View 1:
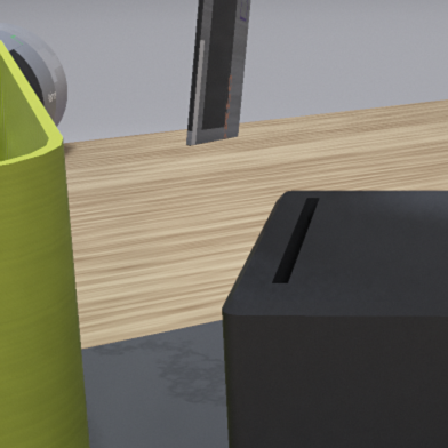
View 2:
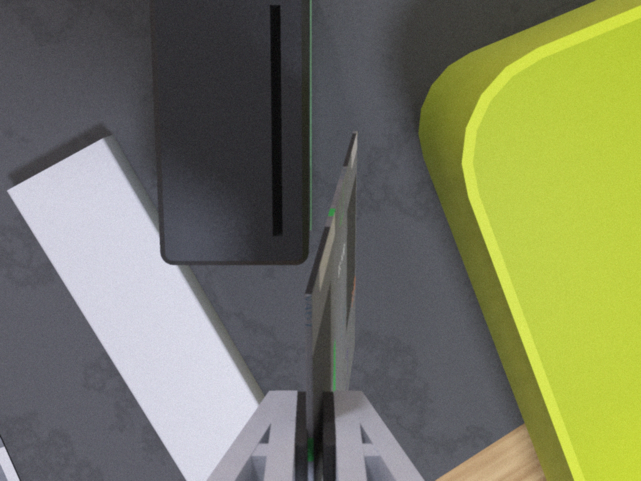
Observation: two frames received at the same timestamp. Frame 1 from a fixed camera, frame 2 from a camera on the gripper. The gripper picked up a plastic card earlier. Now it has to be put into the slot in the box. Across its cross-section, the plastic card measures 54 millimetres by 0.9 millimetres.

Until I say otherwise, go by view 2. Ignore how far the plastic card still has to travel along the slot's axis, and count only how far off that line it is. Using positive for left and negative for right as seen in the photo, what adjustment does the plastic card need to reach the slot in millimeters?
+18.5 mm
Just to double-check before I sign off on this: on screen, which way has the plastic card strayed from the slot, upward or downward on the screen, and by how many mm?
Downward, 27.0 mm
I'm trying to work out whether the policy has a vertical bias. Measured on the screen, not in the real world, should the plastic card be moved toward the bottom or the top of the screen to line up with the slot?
Top
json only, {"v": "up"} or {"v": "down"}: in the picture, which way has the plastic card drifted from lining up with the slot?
{"v": "down"}
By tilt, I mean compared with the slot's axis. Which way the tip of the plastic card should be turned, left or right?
It should be turned to the left.
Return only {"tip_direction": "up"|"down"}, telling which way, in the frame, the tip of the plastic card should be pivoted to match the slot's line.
{"tip_direction": "down"}
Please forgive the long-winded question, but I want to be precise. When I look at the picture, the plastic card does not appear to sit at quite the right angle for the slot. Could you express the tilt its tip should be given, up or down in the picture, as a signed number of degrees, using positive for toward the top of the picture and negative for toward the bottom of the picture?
-8.9°
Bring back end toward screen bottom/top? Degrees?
Toward screen top, 8.9°
